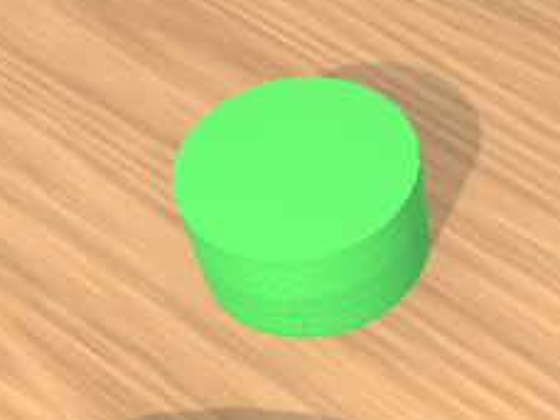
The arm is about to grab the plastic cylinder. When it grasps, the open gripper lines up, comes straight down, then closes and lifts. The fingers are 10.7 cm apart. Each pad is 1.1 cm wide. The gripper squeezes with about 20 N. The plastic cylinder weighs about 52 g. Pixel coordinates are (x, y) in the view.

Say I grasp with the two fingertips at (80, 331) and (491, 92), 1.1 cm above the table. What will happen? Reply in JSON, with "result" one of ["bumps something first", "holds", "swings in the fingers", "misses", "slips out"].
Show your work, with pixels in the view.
Way in: clear.
The fingers overlap it by 1.6 cm from their tips.
Width at the pads: 5.1 cm
Once gripped, the pads press on it head-on.
Weight: about 52 g
Center of mass: (306, 205), 0.3 cm horizontally from the middle of where it's gripped
The pads can hold that.
Answer: {"result": "holds"}
